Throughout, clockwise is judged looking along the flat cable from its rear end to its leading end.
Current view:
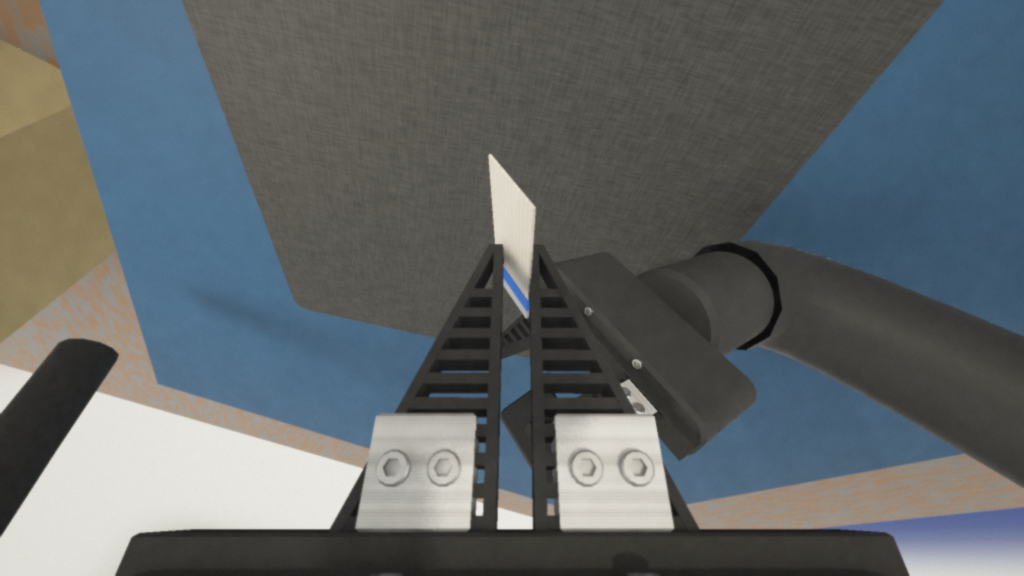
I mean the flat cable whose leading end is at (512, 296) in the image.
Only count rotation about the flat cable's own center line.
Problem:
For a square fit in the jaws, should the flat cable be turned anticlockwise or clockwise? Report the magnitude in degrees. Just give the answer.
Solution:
32 deg clockwise
